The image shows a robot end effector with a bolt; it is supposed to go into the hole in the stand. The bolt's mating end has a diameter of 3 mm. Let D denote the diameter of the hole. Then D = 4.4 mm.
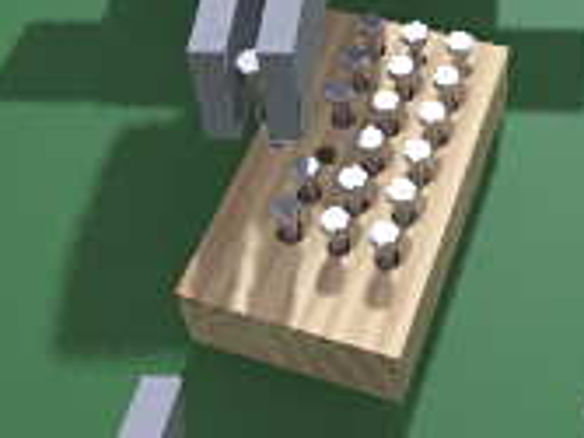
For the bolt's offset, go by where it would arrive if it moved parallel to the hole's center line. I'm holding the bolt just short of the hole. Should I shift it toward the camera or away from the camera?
I should shift it away from the camera.

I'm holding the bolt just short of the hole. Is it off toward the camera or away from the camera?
It's off toward the camera.

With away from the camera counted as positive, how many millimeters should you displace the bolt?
11.9 mm

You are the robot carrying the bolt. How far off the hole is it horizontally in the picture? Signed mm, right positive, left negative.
-8.7 mm

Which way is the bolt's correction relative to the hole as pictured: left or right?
Right

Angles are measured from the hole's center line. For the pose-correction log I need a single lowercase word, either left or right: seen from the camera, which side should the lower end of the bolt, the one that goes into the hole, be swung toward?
left

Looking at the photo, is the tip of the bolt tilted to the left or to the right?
To the right.

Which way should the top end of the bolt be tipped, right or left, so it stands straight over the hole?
It should be tipped right.
